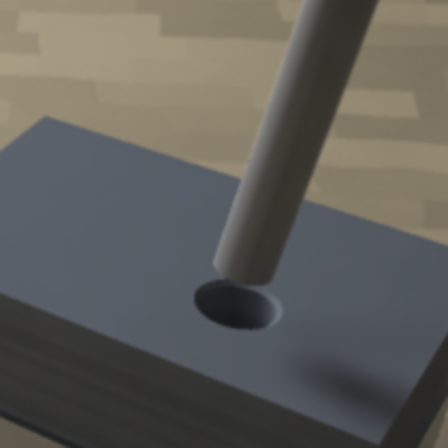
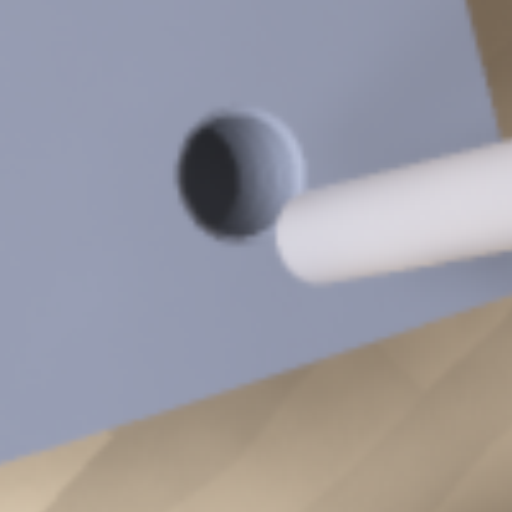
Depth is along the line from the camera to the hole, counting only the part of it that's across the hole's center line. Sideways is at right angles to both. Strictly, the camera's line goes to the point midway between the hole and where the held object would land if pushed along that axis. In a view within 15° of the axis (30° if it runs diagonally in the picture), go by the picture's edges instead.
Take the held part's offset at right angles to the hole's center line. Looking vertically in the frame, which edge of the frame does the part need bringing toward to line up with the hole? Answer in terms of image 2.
The top edge
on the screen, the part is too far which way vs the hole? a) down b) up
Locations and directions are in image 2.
a
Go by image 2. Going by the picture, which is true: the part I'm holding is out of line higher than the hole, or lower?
lower
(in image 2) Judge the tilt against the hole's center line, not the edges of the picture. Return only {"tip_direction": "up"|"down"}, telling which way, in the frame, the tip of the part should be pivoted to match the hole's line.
{"tip_direction": "up"}
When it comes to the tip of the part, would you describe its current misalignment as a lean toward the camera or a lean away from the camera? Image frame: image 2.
Toward
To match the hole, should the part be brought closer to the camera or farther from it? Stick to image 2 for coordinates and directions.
Closer
